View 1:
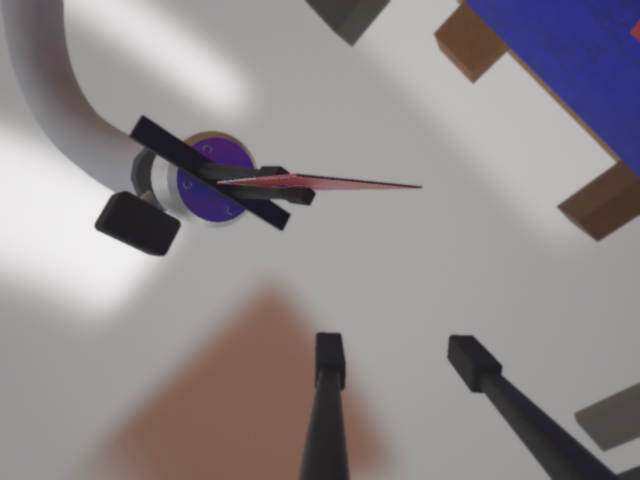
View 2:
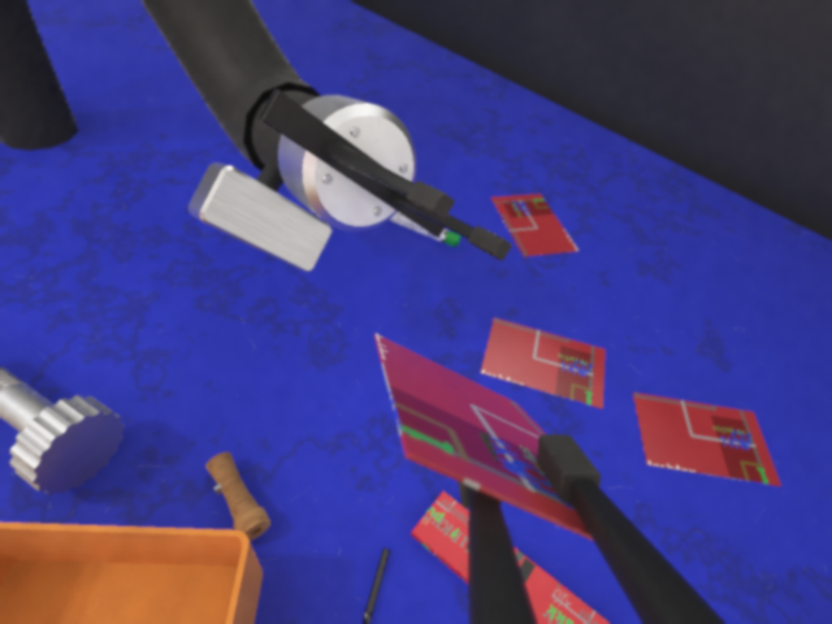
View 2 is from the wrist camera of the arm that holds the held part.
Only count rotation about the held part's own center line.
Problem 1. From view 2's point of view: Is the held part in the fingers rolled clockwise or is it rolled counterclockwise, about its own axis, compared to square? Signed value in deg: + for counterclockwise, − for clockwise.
-27.0
